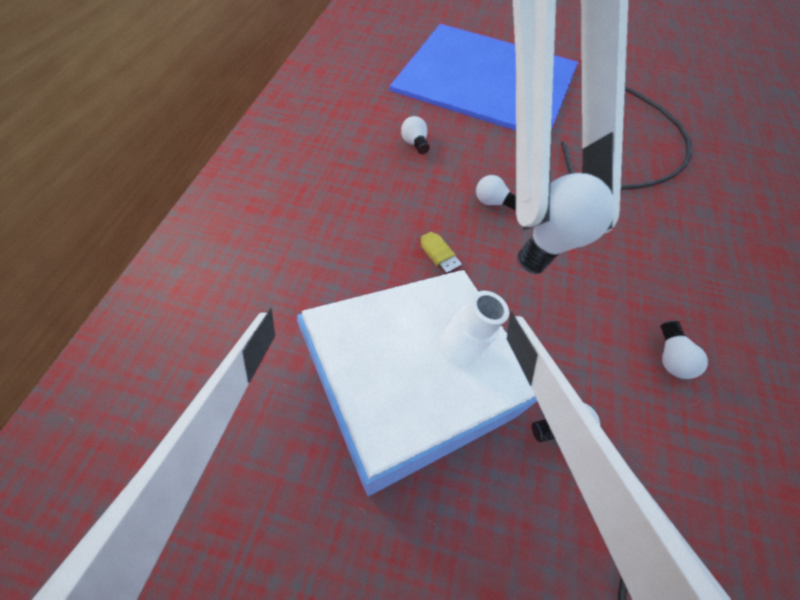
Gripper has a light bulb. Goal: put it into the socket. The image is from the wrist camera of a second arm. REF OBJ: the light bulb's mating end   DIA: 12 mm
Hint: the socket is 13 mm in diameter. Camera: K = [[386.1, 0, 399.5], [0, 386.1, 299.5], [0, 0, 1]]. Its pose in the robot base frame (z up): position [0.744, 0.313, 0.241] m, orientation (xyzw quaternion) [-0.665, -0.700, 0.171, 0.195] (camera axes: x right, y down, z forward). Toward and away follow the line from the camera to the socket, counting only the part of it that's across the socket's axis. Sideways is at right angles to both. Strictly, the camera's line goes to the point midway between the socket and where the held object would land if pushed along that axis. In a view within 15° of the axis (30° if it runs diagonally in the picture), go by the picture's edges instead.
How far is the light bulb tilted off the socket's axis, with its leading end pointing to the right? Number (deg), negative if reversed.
-1
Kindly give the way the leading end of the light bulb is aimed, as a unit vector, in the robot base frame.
[0.11, -0.23, -0.97]
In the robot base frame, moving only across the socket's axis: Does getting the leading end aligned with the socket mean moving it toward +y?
no
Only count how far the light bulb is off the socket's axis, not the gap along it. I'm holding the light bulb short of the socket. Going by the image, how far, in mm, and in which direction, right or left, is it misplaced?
1 mm, right
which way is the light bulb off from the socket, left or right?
right
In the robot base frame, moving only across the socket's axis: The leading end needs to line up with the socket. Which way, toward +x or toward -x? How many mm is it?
+x, 3 mm
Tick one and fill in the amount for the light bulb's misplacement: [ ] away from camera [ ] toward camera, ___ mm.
Away from camera, 5 mm
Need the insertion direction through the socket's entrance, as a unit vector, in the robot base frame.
[0.11, -0.21, -0.97]
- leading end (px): (530, 262)
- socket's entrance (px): (490, 307)
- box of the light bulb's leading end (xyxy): [516, 251, 543, 274]
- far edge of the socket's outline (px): (497, 298)
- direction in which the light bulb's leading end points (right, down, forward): [-0.28, 0.57, 0.77]
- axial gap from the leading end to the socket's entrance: 27 mm
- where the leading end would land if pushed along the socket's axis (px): (497, 302)
